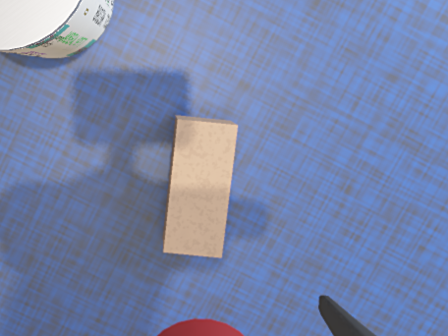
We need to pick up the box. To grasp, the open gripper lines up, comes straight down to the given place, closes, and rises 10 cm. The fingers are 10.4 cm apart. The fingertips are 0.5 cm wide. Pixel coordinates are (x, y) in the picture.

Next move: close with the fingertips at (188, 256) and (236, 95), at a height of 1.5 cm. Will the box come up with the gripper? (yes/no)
yes
